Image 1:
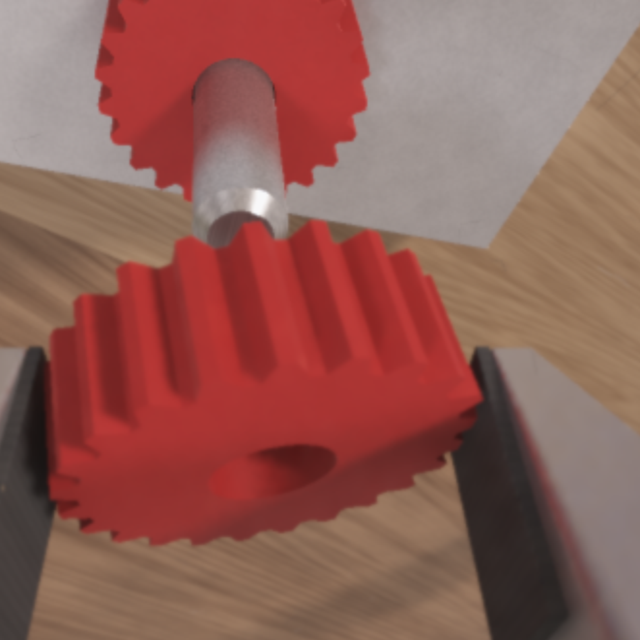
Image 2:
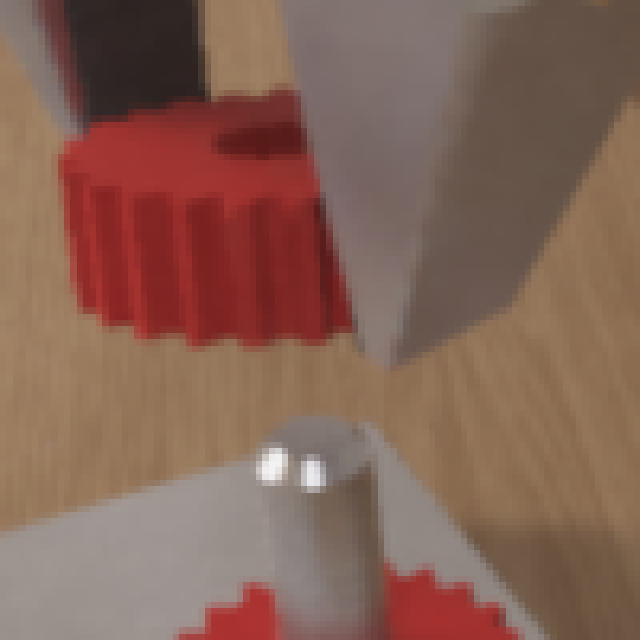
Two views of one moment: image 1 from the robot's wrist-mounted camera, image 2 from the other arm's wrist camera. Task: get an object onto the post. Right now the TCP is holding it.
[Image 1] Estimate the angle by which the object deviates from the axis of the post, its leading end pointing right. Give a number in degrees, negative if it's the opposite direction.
-8
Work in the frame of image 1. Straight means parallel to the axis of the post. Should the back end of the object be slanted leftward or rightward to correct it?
It should be slanted leftward.
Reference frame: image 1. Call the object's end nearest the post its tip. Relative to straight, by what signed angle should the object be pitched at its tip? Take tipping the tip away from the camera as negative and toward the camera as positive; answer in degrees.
-8°
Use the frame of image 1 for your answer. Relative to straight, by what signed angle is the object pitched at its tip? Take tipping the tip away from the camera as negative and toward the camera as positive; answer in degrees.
+8°
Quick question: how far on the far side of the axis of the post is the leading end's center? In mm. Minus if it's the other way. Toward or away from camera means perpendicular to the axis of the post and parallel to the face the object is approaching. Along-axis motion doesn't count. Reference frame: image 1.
0
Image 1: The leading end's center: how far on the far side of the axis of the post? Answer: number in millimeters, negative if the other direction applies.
0
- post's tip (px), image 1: (240, 237)
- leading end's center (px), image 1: (246, 357)
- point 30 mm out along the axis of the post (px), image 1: (250, 429)
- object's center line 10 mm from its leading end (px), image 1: (264, 436)
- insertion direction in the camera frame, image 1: [-0.05, -0.79, 0.61]
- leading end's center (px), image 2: (290, 275)
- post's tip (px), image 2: (312, 437)
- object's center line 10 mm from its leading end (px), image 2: (282, 181)
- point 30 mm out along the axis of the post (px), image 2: (281, 192)
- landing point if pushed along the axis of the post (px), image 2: (310, 438)
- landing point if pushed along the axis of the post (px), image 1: (240, 236)
